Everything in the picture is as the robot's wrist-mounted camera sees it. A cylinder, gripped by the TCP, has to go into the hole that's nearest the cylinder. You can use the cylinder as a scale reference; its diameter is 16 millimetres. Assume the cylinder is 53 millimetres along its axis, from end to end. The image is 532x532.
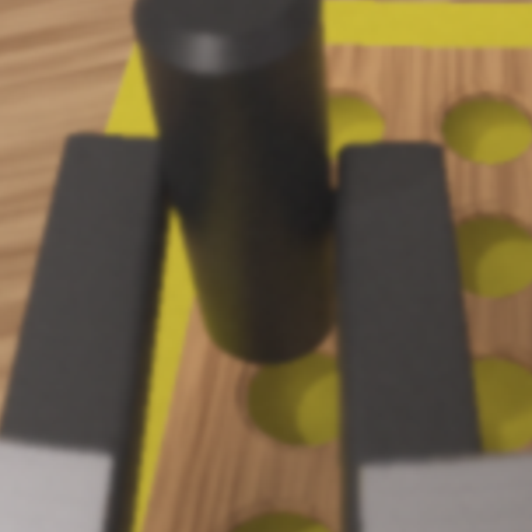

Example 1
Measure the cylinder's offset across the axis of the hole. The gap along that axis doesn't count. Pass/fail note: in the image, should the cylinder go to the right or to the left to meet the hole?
To the right

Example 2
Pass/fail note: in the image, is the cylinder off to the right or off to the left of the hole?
Off to the left

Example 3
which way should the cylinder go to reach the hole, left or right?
right

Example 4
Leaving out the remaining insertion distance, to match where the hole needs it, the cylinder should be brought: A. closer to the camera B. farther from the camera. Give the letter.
B

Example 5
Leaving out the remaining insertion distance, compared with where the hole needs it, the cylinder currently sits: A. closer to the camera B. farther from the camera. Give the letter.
A

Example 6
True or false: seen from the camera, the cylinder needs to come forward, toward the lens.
False

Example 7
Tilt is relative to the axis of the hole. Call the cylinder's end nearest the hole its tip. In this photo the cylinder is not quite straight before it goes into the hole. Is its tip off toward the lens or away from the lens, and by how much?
Toward the lens, 3°

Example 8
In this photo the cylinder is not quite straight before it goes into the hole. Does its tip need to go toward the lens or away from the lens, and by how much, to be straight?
Away from the lens, 3°
